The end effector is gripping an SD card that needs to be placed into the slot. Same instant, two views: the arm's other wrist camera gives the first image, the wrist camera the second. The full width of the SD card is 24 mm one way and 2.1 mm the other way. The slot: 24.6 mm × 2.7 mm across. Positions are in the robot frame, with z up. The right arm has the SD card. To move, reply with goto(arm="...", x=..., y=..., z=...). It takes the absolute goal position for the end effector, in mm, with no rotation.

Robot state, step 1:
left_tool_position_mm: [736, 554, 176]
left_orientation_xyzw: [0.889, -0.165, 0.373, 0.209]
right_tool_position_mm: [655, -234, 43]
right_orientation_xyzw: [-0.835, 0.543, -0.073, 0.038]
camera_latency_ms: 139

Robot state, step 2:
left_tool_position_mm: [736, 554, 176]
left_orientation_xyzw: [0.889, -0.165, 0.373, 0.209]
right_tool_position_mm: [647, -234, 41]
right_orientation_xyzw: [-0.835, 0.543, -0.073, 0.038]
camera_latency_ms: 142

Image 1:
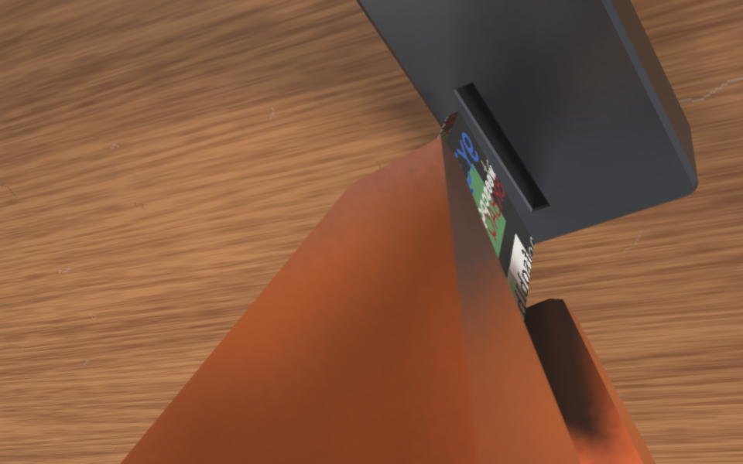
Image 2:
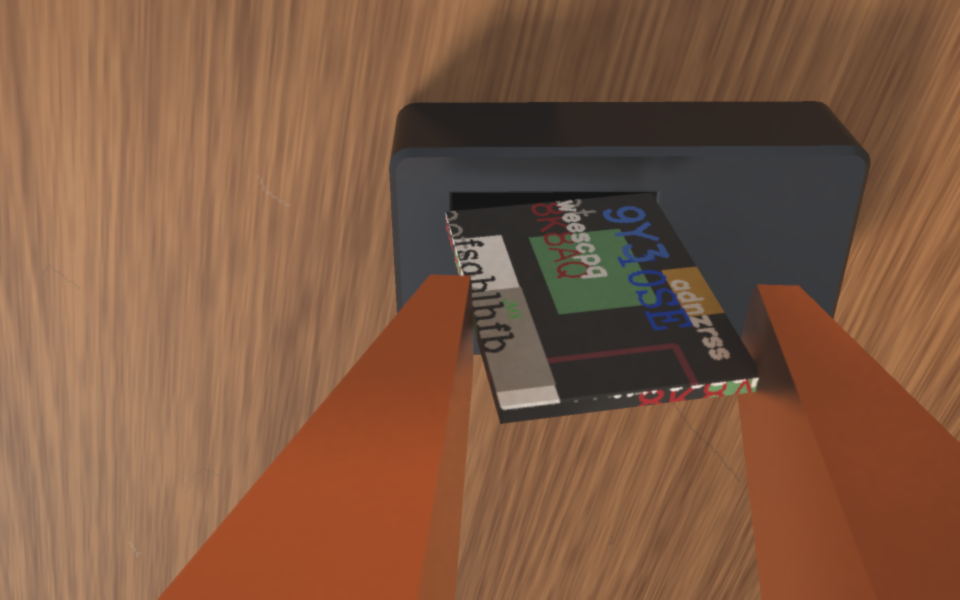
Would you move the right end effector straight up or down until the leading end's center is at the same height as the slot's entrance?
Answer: goto(arm="right", x=647, y=-234, z=36)

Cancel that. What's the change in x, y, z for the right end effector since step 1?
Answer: [-8, 0, -2]
